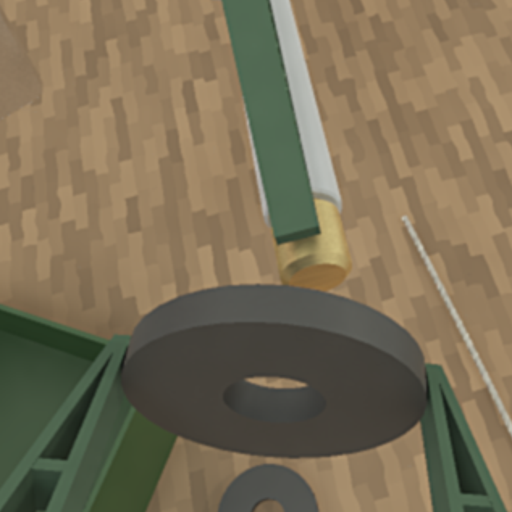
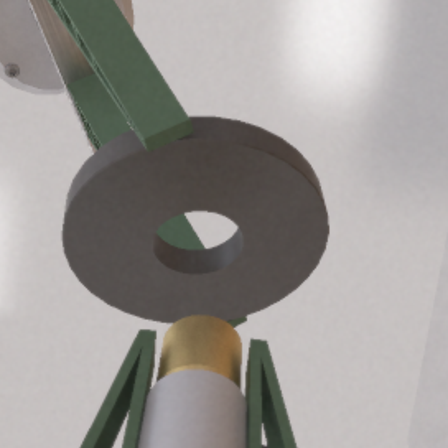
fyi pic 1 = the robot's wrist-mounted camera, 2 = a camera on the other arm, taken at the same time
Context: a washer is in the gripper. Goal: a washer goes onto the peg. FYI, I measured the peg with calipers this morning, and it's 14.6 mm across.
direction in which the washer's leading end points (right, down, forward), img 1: [0.05, -0.76, 0.65]
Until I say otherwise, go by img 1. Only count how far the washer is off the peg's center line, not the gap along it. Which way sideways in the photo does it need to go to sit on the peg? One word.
right
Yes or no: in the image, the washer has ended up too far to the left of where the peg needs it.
Yes
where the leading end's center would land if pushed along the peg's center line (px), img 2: [191, 295]
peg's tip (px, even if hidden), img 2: [202, 340]
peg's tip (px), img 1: [317, 279]
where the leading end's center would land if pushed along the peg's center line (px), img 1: [264, 285]
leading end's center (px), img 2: [198, 244]
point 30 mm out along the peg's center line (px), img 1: [350, 428]
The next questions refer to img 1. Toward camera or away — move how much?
1.5 mm away from the camera.
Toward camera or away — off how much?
1.5 mm toward the camera.
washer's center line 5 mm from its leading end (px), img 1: [275, 391]
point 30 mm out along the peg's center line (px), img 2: [211, 250]
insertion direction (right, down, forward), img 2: [-0.01, 0.50, -0.87]
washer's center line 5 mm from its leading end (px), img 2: [197, 226]
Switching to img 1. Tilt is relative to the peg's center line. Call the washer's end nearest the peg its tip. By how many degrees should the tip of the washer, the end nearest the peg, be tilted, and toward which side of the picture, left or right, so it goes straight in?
14° to the left
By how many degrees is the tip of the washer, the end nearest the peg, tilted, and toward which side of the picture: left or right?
14° to the right
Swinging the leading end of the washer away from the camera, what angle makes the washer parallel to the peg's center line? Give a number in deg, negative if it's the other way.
-6
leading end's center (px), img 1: [278, 365]
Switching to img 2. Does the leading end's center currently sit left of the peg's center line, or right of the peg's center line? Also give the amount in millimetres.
left, 3.0 mm
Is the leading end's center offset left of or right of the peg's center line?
left
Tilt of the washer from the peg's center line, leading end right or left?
right
